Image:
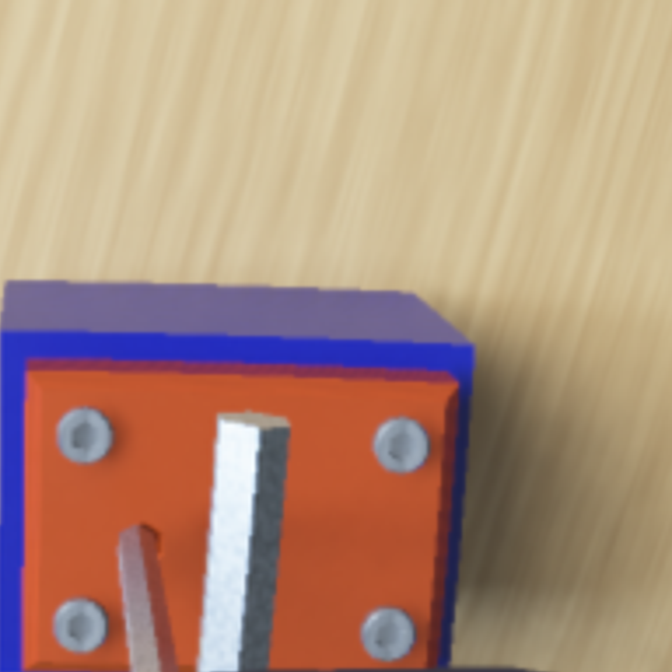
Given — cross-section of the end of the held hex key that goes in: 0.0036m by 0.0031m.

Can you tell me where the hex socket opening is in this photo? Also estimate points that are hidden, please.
[143, 544]

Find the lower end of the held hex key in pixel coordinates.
[135, 543]

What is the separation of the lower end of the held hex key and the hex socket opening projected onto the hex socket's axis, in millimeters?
7.4

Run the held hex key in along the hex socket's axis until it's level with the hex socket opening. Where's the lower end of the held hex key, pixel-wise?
[132, 521]

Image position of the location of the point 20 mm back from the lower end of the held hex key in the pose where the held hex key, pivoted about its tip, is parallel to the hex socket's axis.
[145, 611]

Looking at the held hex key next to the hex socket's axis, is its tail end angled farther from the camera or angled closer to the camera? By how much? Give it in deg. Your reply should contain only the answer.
0 degrees

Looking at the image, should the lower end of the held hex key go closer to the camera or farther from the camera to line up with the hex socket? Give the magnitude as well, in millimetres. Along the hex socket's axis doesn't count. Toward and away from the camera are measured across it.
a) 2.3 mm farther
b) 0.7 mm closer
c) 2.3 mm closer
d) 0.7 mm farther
a

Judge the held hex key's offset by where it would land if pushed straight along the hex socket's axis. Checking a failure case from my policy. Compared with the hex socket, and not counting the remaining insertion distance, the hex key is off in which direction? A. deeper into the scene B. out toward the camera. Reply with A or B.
B

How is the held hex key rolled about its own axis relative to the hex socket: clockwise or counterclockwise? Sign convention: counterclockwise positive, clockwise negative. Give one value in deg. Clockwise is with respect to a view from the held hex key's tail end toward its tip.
-2

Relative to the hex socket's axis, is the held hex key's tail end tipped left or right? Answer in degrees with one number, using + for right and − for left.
0
